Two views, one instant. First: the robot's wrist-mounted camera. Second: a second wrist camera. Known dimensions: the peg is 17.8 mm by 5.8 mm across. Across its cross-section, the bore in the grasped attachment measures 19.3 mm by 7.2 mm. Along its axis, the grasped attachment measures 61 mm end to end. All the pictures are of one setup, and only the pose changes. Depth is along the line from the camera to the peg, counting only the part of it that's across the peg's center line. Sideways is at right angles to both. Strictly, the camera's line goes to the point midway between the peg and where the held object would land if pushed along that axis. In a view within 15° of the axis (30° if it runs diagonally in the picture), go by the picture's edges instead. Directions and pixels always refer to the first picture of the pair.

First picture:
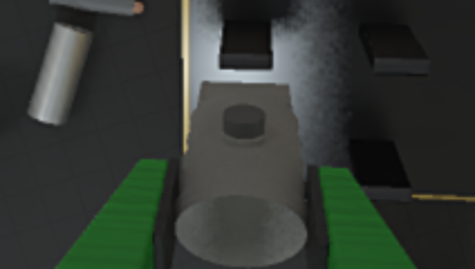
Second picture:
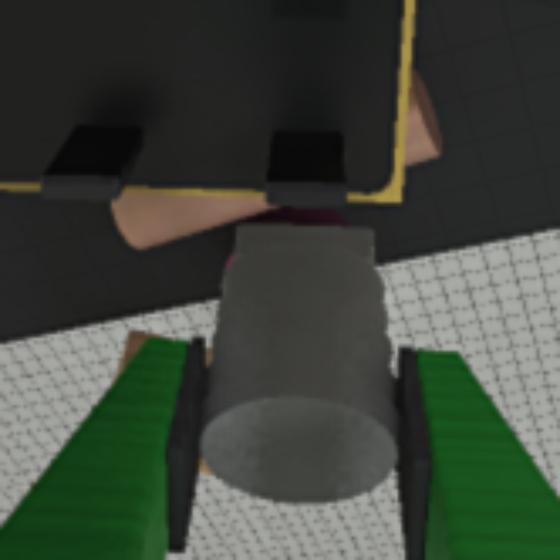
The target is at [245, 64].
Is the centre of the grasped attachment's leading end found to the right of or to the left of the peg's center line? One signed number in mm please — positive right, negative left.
0
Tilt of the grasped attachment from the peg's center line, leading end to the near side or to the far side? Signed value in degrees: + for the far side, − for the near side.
0
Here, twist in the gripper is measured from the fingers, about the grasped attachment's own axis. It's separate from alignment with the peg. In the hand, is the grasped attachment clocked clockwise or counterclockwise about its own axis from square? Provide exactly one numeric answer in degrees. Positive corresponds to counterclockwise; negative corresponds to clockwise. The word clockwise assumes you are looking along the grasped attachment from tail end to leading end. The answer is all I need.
0
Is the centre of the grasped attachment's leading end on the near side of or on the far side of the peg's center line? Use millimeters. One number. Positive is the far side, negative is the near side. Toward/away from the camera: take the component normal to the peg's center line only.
0
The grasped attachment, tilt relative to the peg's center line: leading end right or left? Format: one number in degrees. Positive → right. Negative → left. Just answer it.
0
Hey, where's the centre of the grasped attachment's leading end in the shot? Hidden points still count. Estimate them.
[244, 102]
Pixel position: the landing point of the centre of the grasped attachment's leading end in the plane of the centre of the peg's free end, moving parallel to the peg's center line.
[245, 64]
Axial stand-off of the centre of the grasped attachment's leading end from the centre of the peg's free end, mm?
29 mm

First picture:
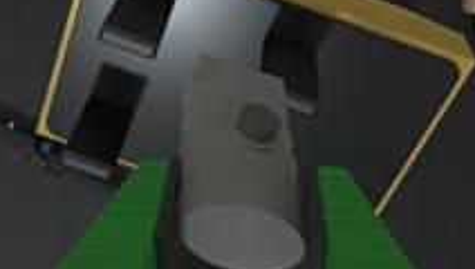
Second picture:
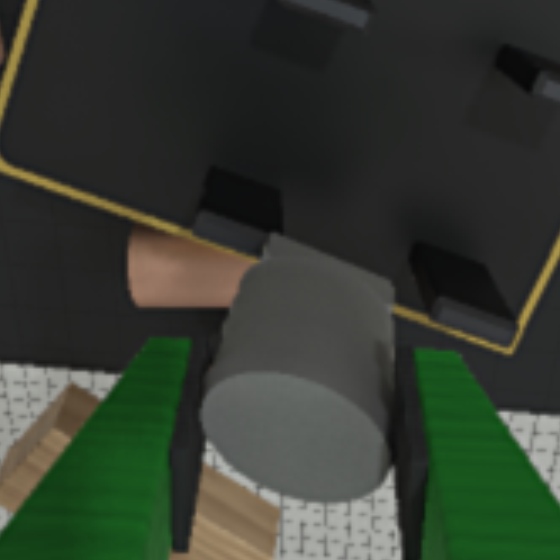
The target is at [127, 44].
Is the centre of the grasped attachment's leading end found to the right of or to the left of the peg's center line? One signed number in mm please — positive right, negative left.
32
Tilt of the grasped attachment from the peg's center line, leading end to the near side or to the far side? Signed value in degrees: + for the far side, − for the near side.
0
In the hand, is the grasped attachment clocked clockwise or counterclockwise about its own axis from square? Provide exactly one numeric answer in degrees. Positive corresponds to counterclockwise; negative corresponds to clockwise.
-20
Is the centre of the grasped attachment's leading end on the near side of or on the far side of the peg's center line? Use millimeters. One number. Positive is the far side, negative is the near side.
1
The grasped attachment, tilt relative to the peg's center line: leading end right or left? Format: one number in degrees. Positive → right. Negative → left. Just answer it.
-6
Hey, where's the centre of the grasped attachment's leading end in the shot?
[234, 84]
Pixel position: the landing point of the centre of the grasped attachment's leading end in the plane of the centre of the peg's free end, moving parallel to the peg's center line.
[235, 77]
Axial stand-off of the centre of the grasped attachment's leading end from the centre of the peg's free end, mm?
4 mm

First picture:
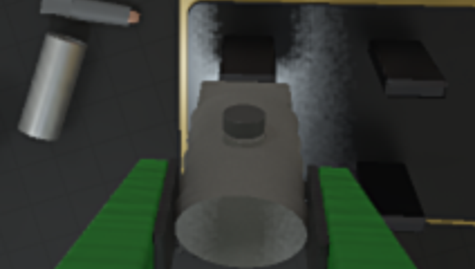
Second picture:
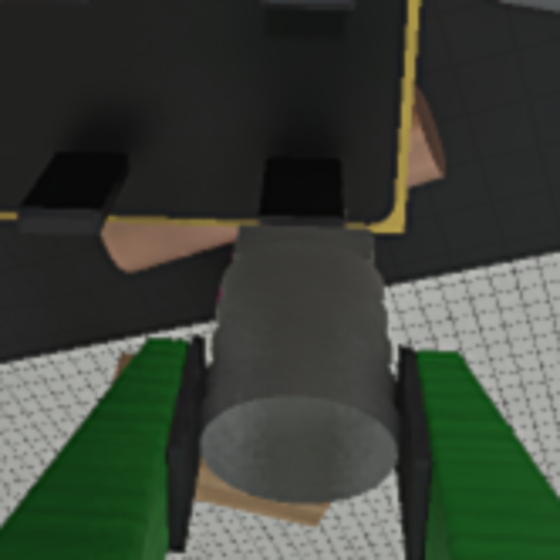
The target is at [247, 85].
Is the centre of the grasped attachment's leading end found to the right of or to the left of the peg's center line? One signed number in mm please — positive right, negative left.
-1
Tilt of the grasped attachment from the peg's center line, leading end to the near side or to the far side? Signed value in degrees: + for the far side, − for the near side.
0
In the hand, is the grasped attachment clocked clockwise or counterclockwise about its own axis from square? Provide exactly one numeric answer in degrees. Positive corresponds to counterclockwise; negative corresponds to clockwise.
0
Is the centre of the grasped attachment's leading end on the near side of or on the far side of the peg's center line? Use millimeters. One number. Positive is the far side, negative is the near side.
0
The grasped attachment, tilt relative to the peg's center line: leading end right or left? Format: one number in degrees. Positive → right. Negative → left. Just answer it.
0
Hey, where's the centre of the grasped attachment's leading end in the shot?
[244, 102]
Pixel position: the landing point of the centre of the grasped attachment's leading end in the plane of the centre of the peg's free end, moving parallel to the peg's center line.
[245, 85]
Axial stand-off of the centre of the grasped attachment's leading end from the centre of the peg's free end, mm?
11 mm

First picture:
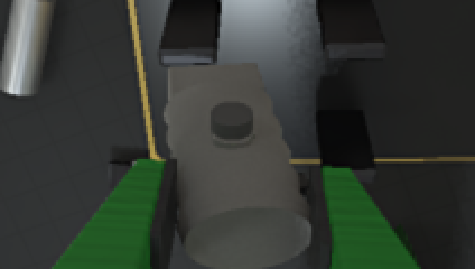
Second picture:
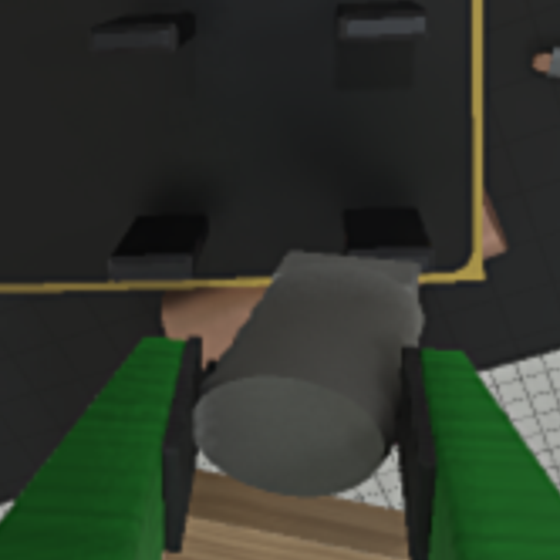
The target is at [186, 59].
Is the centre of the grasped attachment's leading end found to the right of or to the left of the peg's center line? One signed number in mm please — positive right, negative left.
8
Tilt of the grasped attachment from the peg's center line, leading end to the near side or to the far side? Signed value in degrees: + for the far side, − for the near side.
3
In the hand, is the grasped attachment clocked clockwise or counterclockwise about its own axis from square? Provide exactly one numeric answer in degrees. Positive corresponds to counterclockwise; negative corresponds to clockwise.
0
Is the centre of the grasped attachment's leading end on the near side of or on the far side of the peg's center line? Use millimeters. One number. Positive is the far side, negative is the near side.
-2
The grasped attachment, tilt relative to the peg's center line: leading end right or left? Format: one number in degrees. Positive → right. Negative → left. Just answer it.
-10
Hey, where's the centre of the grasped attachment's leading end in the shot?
[212, 84]
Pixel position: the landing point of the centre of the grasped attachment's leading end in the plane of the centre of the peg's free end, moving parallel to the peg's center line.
[214, 58]
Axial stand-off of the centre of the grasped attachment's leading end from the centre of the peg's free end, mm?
15 mm

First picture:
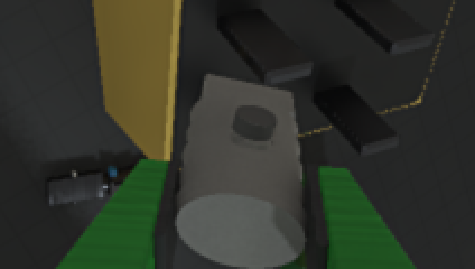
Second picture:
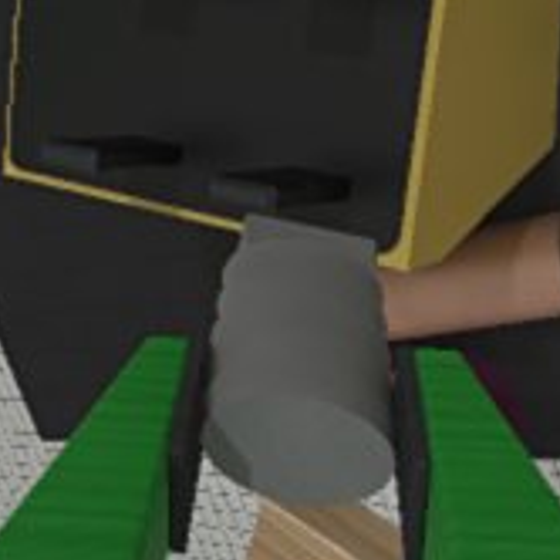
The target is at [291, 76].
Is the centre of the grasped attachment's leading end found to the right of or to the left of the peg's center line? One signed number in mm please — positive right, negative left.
-16
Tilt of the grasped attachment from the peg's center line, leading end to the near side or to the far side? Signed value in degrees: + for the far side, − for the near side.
30
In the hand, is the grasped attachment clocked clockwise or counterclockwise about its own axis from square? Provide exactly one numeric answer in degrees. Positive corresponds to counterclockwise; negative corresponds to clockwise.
-11
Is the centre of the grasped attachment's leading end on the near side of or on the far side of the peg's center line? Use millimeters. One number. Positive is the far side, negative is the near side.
-20
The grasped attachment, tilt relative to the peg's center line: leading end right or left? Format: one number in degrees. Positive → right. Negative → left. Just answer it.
15
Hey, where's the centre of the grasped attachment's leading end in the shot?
[244, 102]
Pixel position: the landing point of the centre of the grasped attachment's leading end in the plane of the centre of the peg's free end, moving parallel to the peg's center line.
[223, 76]
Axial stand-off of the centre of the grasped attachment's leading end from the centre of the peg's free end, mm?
13 mm

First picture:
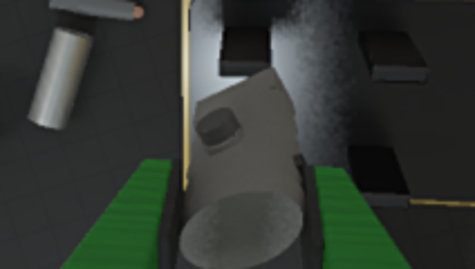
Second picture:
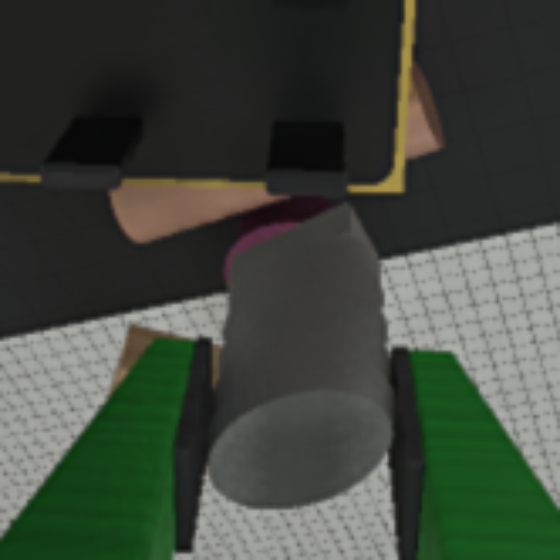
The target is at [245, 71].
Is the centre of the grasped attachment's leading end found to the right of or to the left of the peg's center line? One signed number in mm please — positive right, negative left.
0
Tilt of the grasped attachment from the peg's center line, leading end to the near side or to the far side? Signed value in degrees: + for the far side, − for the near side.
0
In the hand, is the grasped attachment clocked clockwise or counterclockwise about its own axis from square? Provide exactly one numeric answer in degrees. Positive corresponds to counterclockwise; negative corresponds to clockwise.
29
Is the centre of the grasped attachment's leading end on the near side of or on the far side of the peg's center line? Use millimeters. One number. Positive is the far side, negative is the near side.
-3
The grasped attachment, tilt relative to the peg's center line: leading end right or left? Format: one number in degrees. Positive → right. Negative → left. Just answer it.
0
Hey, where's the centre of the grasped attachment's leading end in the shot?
[244, 102]
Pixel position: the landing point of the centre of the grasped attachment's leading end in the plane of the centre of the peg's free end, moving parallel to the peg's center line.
[245, 63]
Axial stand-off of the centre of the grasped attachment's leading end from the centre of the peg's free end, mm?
29 mm
